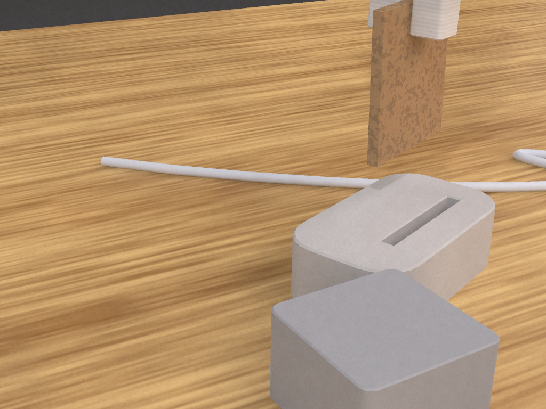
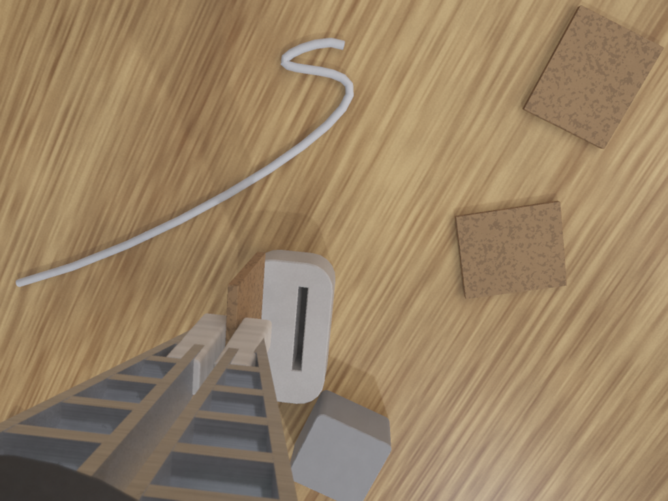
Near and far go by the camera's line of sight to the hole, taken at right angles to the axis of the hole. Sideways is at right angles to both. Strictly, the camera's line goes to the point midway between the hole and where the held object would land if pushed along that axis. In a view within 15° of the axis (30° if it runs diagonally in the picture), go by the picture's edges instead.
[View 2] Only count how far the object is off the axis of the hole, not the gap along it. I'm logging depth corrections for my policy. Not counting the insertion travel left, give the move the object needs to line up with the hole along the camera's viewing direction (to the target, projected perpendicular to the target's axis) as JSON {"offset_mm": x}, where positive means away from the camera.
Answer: {"offset_mm": 10.4}
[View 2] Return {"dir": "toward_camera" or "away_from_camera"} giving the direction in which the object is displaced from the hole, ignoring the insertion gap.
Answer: {"dir": "toward_camera"}
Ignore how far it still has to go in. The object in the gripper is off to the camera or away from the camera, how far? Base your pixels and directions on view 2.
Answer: To the camera, 10.4 mm.
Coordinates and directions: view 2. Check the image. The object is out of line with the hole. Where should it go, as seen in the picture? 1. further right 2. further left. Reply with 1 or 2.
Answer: 1
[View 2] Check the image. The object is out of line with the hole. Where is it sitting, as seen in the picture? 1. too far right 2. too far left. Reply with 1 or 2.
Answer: 2
